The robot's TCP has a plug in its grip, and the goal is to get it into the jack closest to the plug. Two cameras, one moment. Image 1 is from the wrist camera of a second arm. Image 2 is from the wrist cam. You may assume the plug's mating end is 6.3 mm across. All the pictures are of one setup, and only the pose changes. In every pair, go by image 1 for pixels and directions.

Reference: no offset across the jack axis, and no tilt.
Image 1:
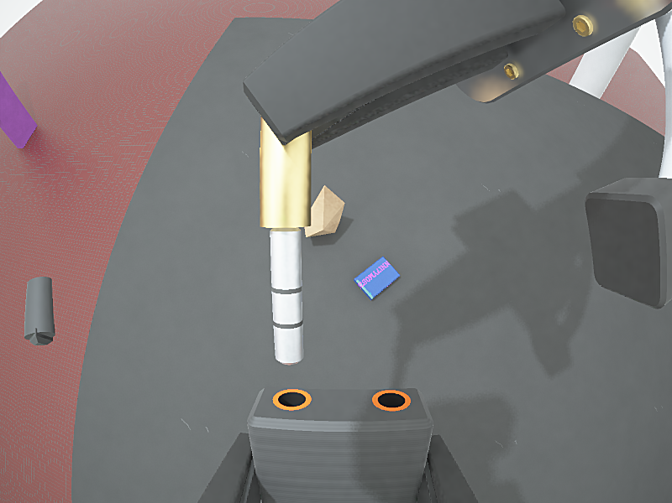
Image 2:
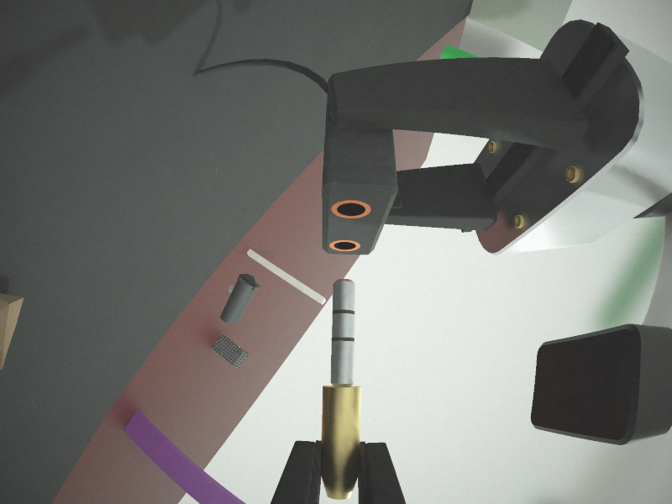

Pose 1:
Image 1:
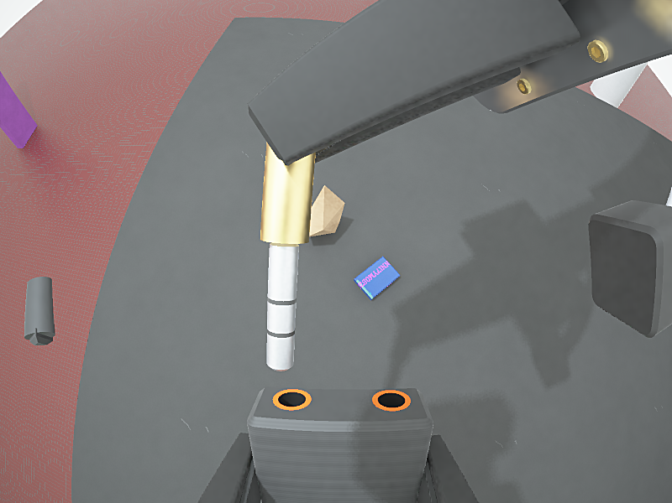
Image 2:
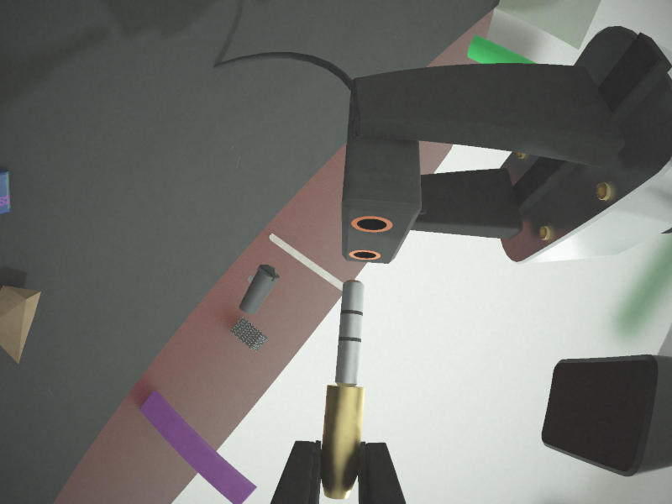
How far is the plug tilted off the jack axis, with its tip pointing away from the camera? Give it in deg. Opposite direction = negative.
1

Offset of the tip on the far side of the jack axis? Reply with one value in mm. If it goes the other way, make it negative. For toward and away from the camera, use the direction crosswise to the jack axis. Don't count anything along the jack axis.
3

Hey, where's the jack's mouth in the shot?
[291, 399]

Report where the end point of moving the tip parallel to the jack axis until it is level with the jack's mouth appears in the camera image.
[282, 392]

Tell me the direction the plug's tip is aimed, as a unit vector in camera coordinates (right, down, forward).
[-0.08, 0.99, 0.14]

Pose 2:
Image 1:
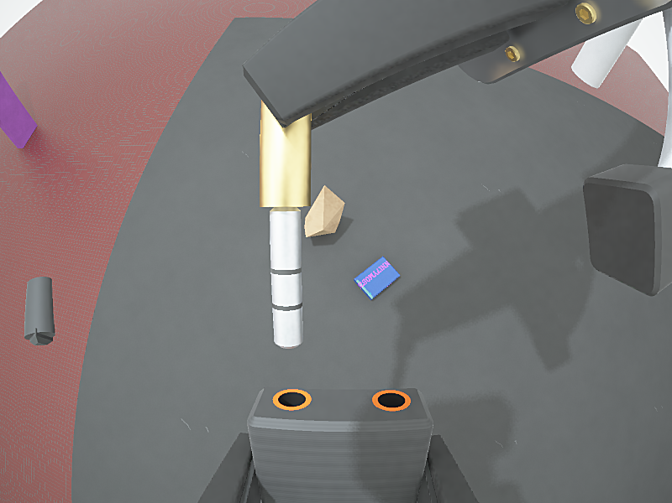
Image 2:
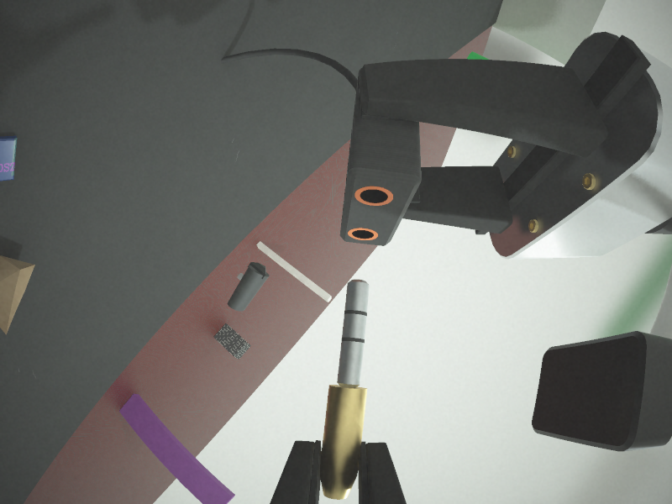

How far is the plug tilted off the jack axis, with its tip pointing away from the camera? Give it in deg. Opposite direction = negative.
0

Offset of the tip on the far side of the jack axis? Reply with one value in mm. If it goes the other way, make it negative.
0

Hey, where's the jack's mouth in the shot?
[291, 399]

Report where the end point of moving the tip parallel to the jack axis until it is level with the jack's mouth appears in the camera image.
[292, 399]

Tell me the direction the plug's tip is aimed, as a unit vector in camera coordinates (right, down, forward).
[0.00, 0.99, 0.14]

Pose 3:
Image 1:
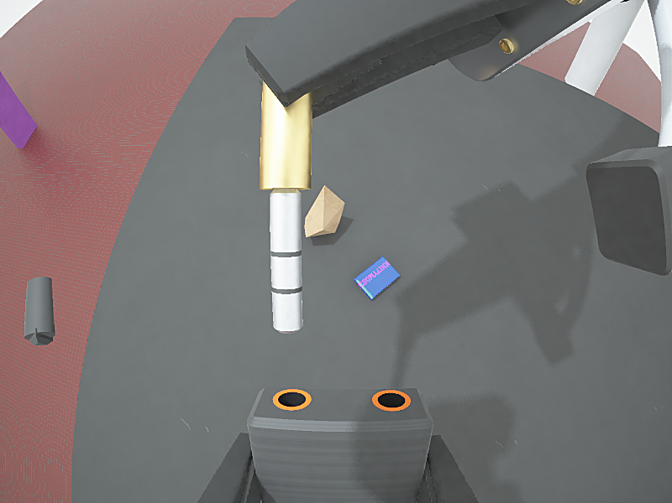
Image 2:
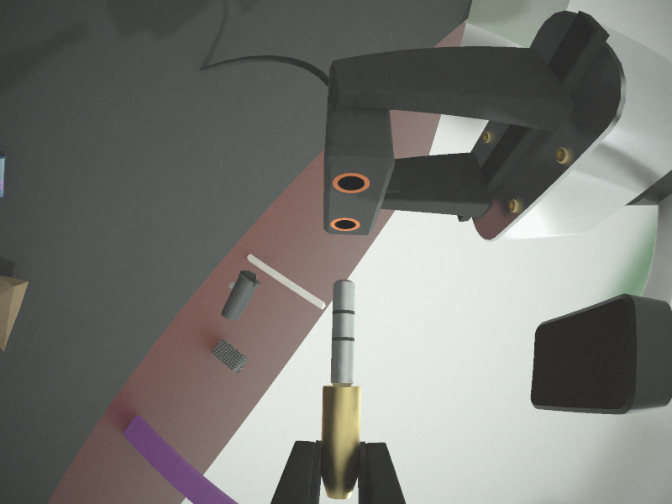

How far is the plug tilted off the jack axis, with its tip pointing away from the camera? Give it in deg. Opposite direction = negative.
0

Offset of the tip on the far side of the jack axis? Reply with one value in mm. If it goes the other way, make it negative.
0

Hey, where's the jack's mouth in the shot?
[291, 399]

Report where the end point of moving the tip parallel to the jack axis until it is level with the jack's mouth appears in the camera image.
[291, 399]

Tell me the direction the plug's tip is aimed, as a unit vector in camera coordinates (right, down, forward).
[-0.01, 0.99, 0.14]

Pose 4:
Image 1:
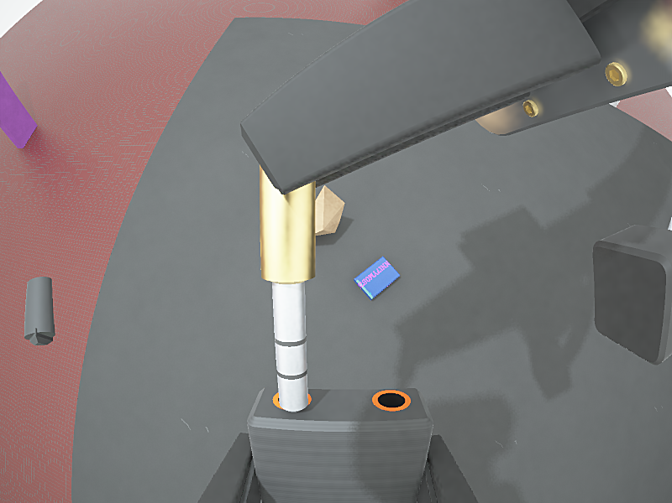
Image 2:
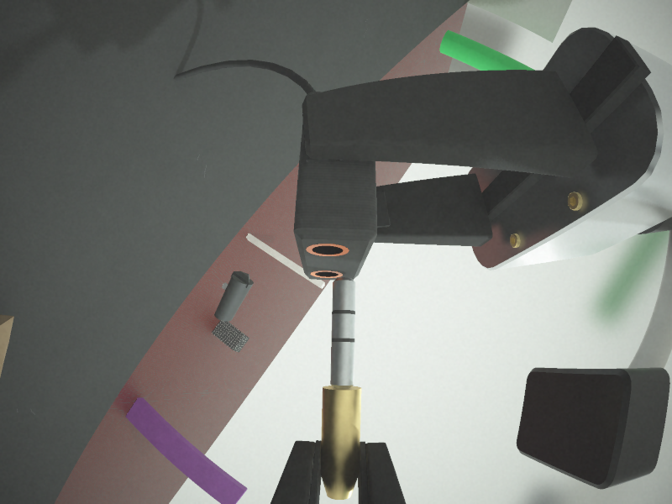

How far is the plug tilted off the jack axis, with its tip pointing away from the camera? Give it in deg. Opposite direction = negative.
0

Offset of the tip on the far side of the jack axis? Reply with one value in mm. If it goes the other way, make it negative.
-5

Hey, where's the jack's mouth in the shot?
[291, 399]

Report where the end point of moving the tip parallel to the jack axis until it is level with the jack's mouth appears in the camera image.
[294, 411]

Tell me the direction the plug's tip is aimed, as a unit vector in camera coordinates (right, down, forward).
[0.00, 0.99, 0.14]
